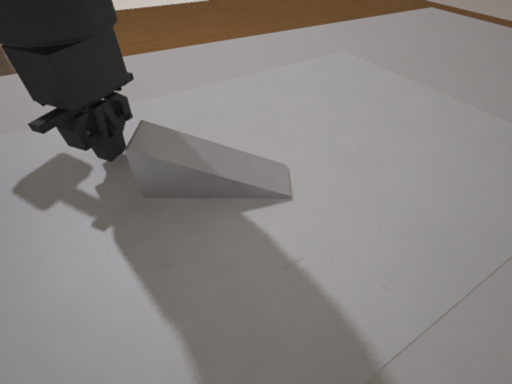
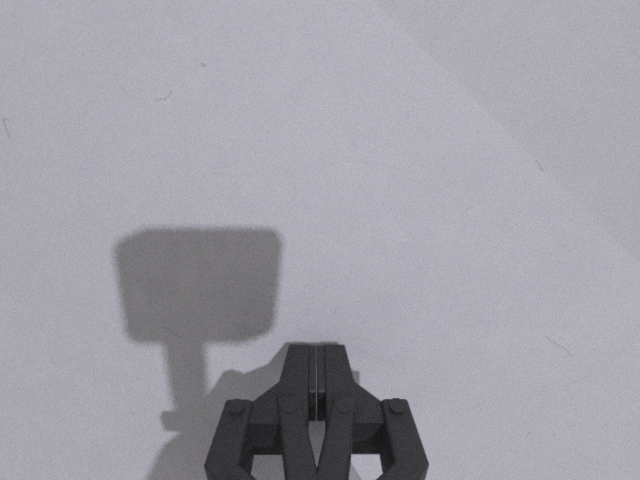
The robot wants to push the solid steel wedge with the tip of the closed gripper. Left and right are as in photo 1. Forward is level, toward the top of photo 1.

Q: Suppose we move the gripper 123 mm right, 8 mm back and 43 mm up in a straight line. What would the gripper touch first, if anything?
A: The solid steel wedge
